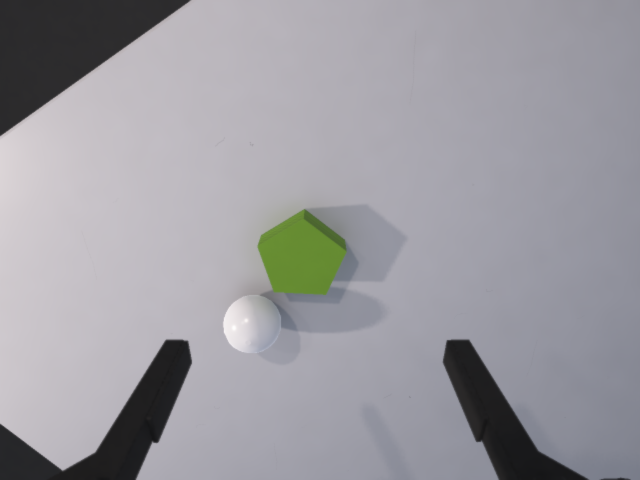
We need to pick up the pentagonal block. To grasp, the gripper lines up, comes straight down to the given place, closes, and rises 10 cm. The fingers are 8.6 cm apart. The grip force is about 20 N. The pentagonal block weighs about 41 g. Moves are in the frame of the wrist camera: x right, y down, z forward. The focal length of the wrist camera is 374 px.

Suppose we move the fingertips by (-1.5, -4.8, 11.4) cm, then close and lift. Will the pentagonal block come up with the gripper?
No.

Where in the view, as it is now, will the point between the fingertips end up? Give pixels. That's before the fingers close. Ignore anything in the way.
(295, 224)
